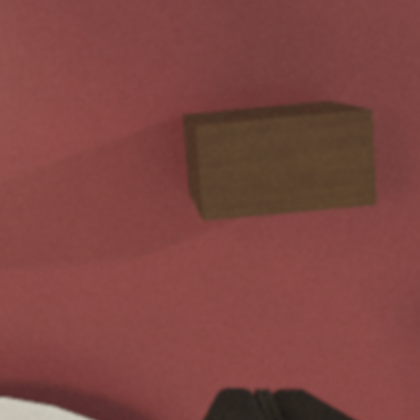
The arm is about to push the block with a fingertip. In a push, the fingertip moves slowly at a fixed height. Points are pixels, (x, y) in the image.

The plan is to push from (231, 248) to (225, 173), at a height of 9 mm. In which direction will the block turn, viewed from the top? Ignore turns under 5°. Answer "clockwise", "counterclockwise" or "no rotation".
clockwise
